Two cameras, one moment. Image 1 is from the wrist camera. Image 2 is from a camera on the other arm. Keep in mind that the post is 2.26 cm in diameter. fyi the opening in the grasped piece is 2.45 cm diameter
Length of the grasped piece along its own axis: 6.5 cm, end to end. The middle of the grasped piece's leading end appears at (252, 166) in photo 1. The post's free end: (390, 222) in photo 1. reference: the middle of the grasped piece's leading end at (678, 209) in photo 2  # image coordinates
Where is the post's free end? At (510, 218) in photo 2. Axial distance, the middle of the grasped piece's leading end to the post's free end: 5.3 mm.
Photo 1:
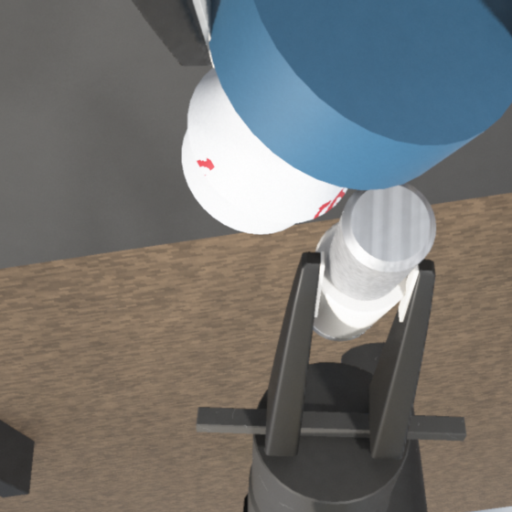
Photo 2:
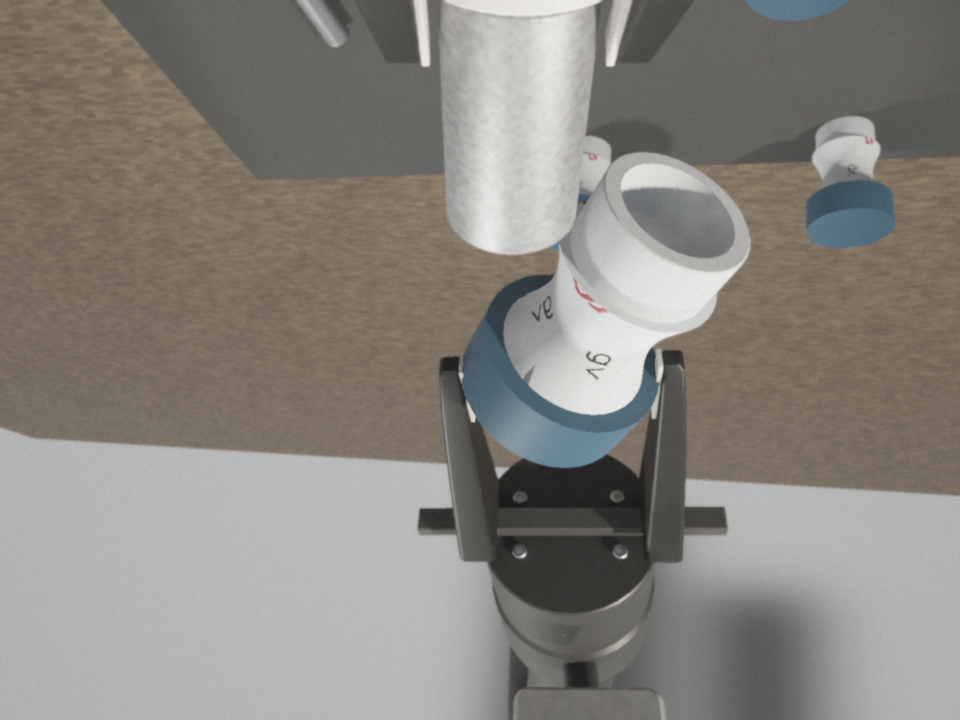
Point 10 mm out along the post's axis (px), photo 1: (398, 209)
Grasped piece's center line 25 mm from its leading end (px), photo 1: (294, 116)
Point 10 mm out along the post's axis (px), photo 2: (509, 260)
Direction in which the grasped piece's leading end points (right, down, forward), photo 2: [0.33, -0.55, -0.77]
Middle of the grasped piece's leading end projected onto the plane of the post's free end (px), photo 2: (684, 186)
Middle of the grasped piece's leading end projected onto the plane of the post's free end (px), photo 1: (252, 174)

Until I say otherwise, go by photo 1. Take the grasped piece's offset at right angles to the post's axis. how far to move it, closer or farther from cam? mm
closer, 2.5 mm

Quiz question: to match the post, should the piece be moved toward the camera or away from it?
Toward it

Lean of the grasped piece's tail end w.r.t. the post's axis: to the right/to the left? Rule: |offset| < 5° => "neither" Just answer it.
Right

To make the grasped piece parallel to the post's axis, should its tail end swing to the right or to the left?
Left

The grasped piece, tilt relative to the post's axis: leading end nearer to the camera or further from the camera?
Nearer

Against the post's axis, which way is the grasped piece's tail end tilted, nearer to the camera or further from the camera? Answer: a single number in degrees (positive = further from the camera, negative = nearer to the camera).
8

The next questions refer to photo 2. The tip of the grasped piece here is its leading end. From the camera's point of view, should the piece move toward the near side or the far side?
Toward the near side.
